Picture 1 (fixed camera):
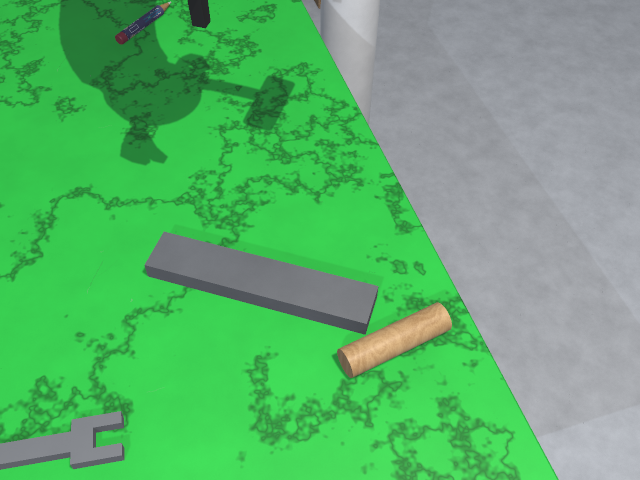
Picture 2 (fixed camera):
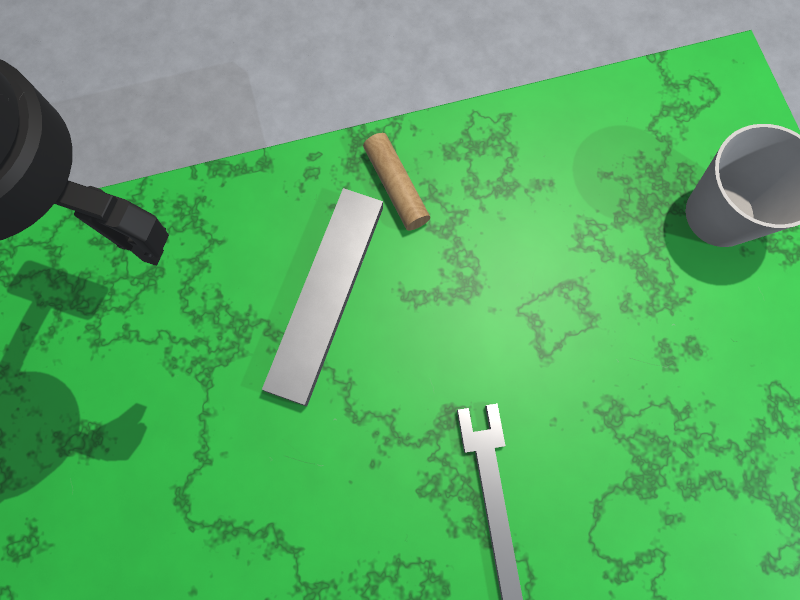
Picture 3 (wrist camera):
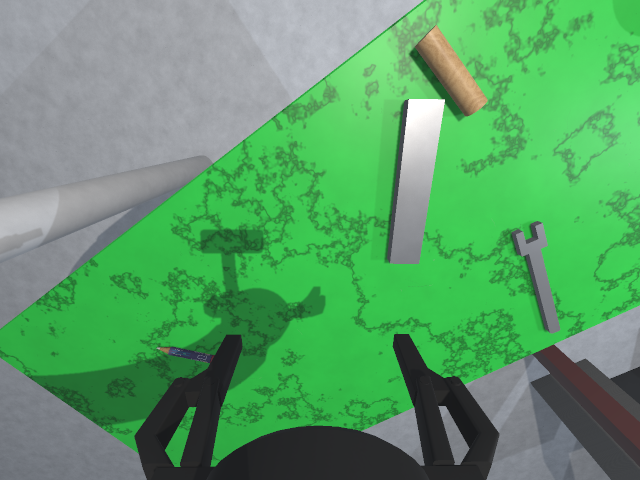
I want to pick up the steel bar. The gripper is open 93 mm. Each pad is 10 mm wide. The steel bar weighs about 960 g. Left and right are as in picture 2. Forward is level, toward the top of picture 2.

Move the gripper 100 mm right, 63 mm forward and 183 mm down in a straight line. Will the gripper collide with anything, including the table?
No
